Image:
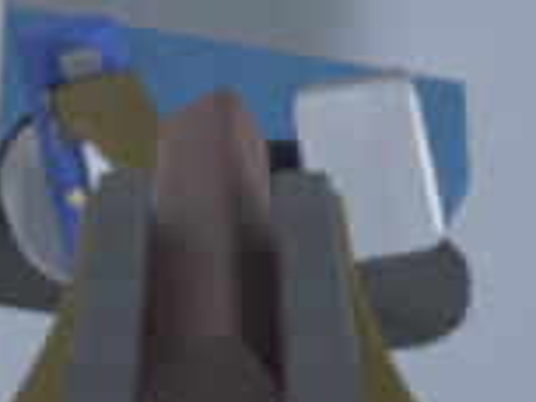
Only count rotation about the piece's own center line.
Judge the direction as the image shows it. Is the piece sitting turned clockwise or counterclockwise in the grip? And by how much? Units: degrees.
counterclockwise, 31°
